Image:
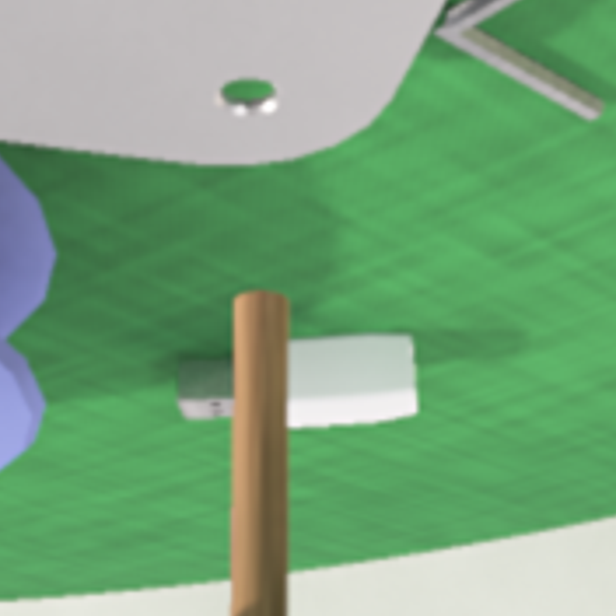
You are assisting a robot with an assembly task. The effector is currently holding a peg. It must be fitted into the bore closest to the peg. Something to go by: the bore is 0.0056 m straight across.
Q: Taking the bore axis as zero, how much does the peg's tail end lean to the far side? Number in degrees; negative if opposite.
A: 2
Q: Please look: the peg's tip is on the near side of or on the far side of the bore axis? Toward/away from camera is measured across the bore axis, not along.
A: Far side
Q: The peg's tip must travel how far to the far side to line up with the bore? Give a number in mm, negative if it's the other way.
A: -1.2
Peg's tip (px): (262, 301)
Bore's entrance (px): (248, 97)
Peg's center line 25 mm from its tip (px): (259, 565)
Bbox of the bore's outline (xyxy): [219, 81, 276, 112]
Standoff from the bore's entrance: 21.7 mm
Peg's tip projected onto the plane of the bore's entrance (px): (259, 103)
